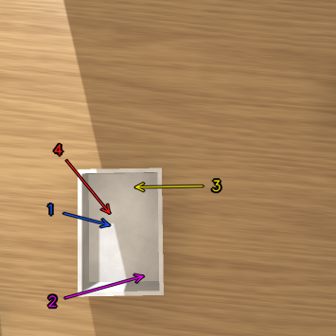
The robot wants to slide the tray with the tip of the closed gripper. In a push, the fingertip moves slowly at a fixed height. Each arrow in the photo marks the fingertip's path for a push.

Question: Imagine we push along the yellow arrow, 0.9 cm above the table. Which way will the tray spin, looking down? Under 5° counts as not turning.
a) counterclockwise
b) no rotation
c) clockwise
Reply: a
